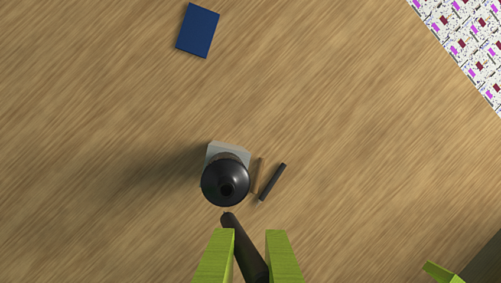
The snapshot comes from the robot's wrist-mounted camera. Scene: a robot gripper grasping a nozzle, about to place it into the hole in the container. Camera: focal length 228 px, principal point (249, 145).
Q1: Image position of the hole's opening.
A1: (226, 190)

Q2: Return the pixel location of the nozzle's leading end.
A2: (223, 212)

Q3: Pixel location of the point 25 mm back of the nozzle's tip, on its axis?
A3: (230, 224)

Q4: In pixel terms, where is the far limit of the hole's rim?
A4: (226, 196)

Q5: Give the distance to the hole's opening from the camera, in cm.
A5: 16.5 cm

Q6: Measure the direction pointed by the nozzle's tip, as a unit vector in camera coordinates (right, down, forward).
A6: [-0.26, -0.01, 0.96]

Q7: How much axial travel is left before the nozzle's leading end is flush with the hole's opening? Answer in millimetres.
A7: Hard to tell from nearly end-on: probably 0 to 6 mm. A side view would help.

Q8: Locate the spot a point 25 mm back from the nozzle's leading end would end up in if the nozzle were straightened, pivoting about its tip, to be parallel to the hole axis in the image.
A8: (223, 226)

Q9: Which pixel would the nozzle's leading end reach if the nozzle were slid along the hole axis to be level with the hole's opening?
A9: (223, 211)

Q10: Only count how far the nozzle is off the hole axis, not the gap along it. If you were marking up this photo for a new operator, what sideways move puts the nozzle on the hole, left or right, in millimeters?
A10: Right, 1.8 mm

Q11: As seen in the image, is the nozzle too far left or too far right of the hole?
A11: Too far left

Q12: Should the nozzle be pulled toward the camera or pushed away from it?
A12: pulled

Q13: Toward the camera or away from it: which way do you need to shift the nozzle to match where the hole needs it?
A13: Toward

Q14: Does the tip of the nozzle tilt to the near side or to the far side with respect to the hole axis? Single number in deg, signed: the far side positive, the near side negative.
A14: 3

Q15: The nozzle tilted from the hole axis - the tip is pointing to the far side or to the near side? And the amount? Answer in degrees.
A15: 3° to the far side

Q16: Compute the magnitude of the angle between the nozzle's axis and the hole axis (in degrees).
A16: 9
